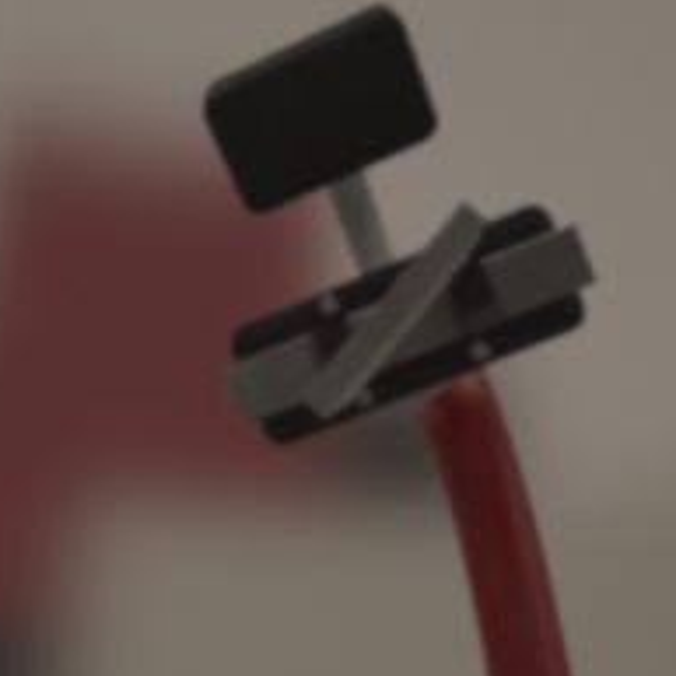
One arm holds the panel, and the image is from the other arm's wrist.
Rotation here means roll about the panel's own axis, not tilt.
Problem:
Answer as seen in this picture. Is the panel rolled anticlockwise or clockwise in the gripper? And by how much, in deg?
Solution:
29 degrees anticlockwise

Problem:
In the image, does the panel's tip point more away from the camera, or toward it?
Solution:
toward

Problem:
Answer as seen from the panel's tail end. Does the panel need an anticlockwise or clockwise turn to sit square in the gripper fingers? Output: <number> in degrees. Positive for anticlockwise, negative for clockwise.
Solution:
+29
